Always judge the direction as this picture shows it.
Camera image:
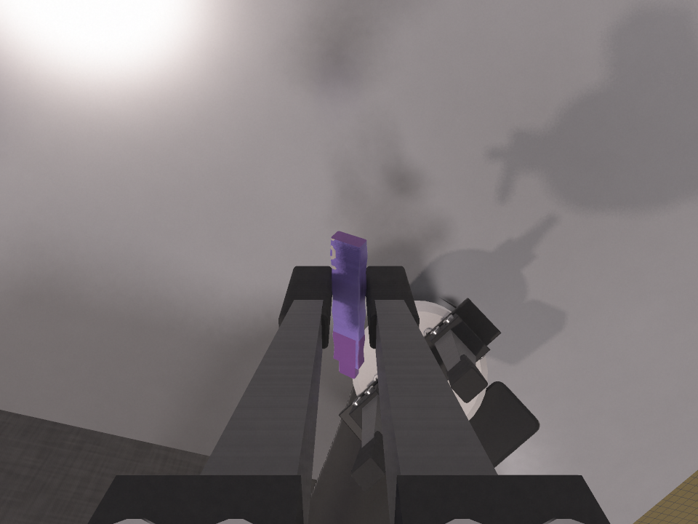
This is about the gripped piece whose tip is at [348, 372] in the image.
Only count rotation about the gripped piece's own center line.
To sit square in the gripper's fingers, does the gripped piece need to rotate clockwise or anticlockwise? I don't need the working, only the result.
anticlockwise
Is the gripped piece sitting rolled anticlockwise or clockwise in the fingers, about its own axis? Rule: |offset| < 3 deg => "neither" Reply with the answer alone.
clockwise
